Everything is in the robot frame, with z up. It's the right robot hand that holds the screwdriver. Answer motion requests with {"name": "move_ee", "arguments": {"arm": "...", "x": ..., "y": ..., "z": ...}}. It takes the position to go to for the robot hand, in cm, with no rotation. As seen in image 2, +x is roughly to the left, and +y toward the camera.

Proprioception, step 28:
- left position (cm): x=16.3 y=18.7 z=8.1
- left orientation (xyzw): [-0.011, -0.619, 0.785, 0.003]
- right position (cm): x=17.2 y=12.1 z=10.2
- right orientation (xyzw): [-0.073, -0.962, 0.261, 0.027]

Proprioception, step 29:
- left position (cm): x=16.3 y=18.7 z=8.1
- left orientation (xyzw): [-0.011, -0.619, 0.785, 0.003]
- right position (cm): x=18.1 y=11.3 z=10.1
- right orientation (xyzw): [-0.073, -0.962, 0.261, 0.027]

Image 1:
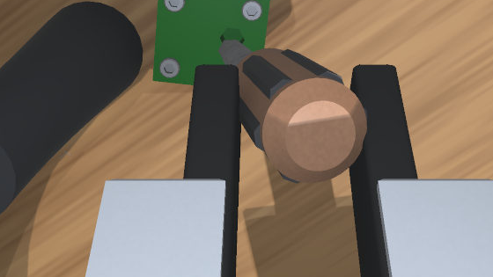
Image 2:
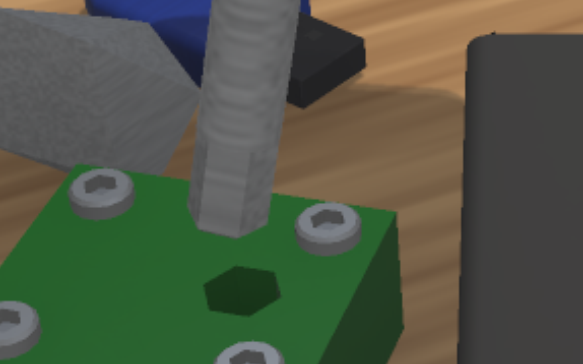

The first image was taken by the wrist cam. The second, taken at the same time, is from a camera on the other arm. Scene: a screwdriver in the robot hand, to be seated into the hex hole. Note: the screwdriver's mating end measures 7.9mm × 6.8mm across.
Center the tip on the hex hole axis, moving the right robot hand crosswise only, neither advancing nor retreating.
{"name": "move_ee", "arguments": {"arm": "right", "x": 18.1, "y": 11.2, "z": 10.1}}

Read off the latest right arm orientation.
[-0.073, -0.962, 0.261, 0.027]
